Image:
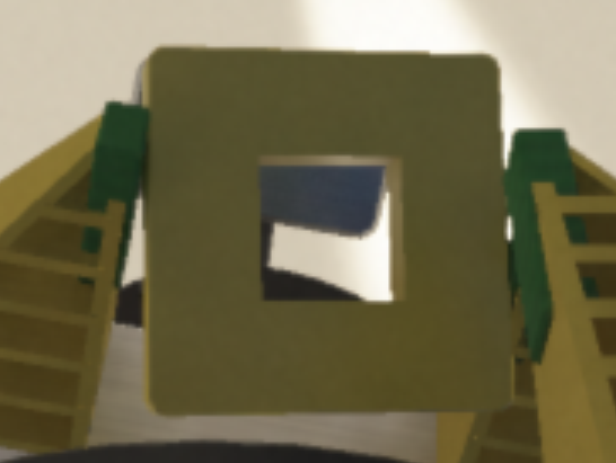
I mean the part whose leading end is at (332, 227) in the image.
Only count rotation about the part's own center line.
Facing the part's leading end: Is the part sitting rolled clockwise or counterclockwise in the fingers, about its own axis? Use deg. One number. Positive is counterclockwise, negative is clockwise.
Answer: +11

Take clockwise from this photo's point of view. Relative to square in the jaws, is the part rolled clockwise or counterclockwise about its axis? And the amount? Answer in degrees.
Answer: 11 deg counterclockwise

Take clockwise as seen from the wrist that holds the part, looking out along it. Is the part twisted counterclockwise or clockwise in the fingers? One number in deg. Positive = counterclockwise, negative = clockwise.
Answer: -11
